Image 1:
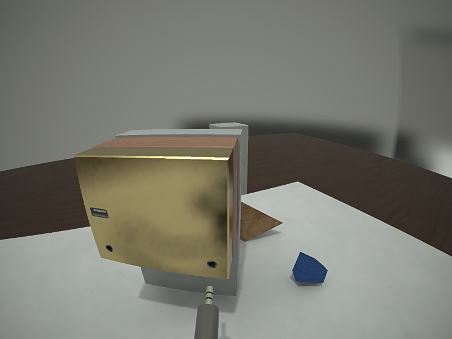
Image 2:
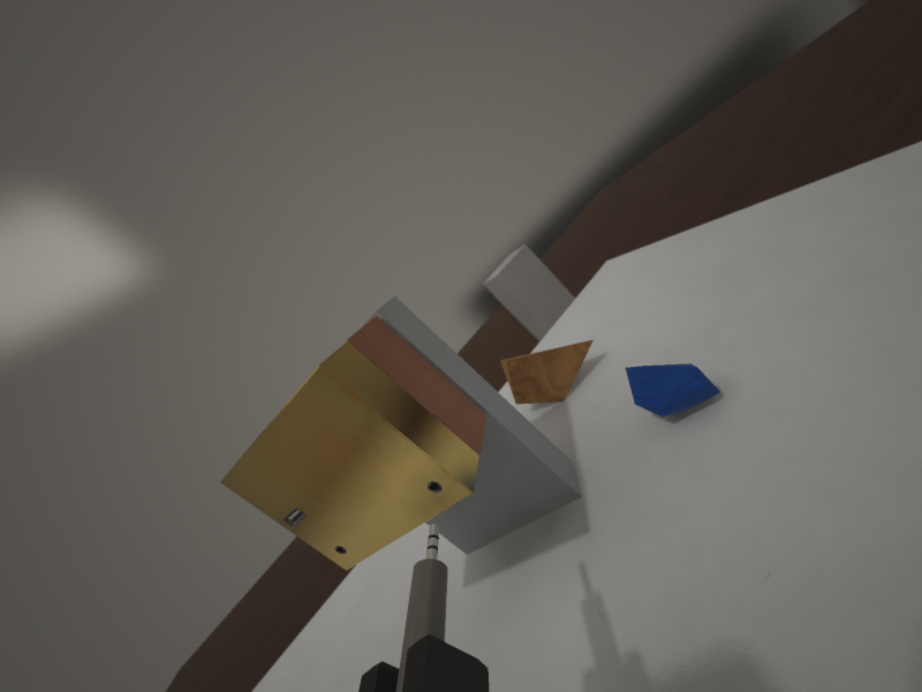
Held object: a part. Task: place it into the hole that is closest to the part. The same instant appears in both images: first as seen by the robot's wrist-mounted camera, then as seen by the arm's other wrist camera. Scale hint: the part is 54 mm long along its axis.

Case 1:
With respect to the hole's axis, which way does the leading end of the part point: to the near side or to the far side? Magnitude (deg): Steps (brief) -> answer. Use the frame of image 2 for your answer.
If it were straight, the part would be seen about 56° from end-on
It's seen about 54° from end-on
Its back end leans 56 - 54 = 2° to the near side, so its leading end points to the far side
=> 2° to the far side
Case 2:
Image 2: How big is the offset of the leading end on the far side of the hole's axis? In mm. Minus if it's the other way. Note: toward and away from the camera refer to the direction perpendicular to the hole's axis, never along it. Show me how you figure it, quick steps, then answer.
Image 2: leading end at (434, 526), hole at (434, 487)
Image 1: leading end at (209, 287), hole at (211, 264)
Let g be the gap along the axis, d the offset away from image 2's camera, and s the offset to the right in image 2
s ≈ 3.6 mm
In image 2 it looks 11.5 mm out along the axis: 0.77 g + 0.64 d - 0.01 s = 11.5
In image 1 it looks 1.9 mm across the axis (right is positive): -0.72 d + 0.69 s = 1.9
Solving: g = 14.3 mm, d = 0.8 mm
=> 0.8
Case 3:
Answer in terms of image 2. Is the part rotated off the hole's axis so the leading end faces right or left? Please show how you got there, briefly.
Leading end at (434, 526)
20 mm back along its center line: (428, 592)
If it were straight, that would be at (418, 591)
The difference has a component of 10.2 px right
At about 3.55 px/mm, that's 10.2 / 3.55 = 2.9 mm
Its back end leans asin(2.9 / 20) = 8° that way, so its leading end points left
=> left
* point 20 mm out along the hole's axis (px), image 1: (205, 290)
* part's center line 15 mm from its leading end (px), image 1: (208, 310)
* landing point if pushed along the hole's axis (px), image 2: (443, 491)
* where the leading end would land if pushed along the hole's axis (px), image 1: (214, 269)
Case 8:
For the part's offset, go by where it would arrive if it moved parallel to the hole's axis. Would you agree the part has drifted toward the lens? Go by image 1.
No
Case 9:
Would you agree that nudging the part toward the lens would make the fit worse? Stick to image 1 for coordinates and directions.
No
